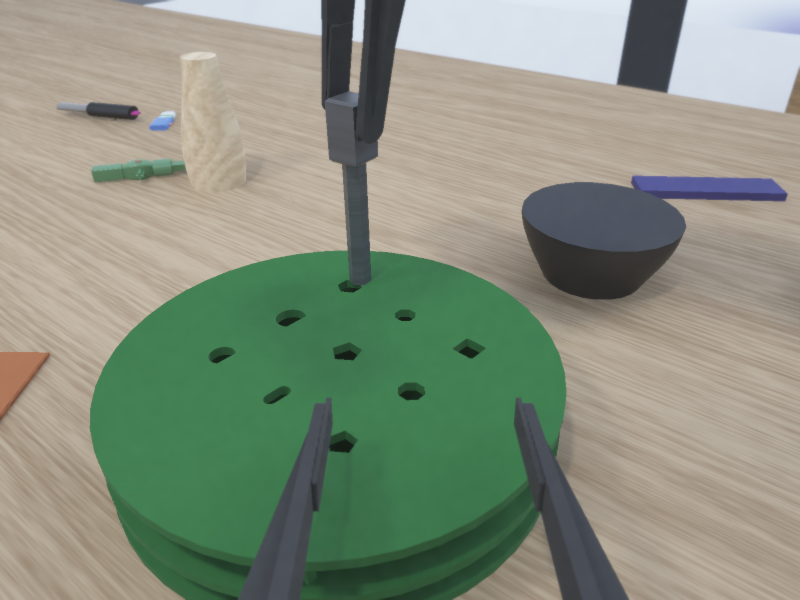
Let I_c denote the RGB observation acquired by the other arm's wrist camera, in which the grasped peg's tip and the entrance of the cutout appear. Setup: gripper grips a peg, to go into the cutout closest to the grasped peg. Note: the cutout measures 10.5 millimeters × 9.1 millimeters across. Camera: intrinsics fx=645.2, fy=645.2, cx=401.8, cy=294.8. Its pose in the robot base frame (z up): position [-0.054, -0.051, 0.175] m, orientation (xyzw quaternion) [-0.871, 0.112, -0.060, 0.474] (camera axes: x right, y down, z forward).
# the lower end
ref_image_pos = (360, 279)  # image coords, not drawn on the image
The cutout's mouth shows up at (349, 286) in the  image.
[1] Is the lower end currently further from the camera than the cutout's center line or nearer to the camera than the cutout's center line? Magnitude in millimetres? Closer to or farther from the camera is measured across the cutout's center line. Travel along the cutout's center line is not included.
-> 4.4 mm further
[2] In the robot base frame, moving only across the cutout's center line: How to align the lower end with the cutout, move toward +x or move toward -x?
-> -x
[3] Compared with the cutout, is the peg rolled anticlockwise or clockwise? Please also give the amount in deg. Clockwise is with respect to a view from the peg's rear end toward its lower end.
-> 7° anticlockwise
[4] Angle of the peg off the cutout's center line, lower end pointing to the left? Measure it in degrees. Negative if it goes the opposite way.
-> -1
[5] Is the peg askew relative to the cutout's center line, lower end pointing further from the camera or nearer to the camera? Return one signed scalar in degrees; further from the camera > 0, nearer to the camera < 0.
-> 0
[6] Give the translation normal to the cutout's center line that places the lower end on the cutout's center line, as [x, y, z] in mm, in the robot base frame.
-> [-5.2, -3.6, 0.0]
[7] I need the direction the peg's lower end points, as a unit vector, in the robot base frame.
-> [0.01, 0.00, -1.00]
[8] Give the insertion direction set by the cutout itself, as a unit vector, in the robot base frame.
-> [0.00, 0.00, -1.00]
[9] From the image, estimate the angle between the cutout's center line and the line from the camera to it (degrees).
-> 58
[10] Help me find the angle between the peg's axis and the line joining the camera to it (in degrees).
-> 59
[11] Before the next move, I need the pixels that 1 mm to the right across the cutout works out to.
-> 2.4
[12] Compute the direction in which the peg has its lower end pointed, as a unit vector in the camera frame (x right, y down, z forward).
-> [0.01, 0.84, 0.54]
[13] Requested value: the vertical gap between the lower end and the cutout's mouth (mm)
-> 0.2
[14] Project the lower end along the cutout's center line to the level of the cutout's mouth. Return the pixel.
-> (360, 280)
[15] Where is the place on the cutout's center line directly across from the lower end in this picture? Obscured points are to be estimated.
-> (349, 285)
